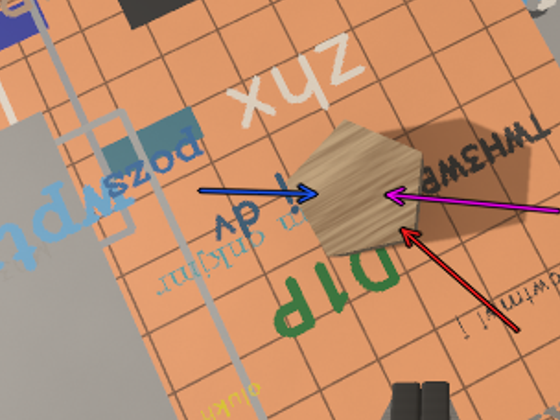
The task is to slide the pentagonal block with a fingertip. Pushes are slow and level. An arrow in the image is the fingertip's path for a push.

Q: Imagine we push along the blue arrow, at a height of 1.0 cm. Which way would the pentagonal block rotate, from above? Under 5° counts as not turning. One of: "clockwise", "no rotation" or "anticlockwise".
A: no rotation
